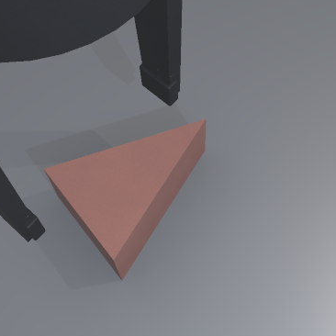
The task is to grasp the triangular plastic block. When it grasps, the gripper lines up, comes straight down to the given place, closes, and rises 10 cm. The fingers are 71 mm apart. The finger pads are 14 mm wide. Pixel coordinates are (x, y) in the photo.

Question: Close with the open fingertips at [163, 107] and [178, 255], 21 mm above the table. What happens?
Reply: It's held firmly, and lifts cleanly.
